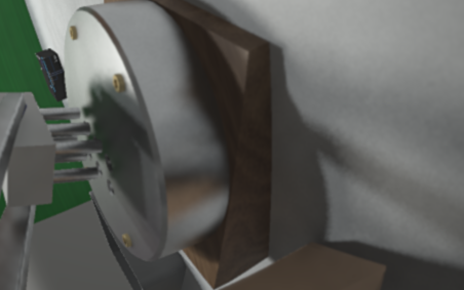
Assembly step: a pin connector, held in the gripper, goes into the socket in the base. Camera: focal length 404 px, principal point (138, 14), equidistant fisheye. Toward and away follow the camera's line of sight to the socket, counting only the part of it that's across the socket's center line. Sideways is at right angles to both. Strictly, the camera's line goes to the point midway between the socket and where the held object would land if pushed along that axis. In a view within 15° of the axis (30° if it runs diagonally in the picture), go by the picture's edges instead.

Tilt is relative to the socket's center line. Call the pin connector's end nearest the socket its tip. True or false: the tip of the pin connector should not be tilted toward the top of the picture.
False
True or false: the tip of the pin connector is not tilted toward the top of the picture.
True
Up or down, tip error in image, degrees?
Down 9°
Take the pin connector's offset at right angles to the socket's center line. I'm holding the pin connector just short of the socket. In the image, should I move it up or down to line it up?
down
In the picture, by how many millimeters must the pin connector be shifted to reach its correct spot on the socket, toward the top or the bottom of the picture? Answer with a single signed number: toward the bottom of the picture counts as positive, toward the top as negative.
+7.0 mm
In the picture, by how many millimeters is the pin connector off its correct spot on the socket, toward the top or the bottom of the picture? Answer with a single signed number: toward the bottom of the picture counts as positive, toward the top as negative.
-7.0 mm
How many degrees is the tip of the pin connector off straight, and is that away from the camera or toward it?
7°, away from the camera
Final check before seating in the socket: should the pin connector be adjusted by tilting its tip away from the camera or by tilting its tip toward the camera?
It should be adjusted by tilting its tip 7° toward the camera.
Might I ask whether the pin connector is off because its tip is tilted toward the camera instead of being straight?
No
